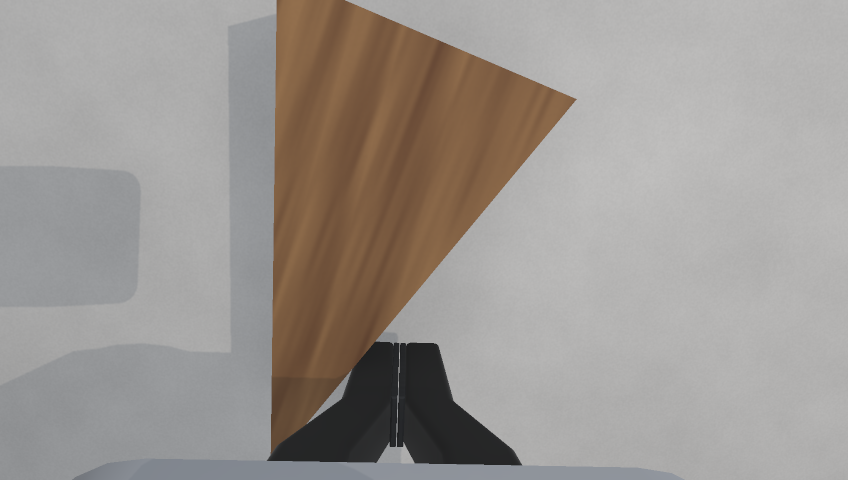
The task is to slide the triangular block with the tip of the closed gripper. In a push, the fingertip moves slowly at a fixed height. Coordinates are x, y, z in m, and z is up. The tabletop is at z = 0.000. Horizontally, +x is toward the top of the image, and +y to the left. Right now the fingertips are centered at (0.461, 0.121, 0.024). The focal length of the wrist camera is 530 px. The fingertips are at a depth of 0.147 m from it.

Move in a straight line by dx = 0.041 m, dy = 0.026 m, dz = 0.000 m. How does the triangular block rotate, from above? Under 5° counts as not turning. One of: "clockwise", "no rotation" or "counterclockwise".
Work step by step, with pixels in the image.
The push goes from (399, 363) to (297, 220).
In the image, it goes mostly up.
The center of mass is at (375, 187).
The push's line passes left of the center of mass.
Pushing up, left of the center of mass, turns it clockwise.
Answer: clockwise

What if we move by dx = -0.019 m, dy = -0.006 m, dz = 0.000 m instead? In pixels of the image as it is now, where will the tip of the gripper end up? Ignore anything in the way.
(422, 422)
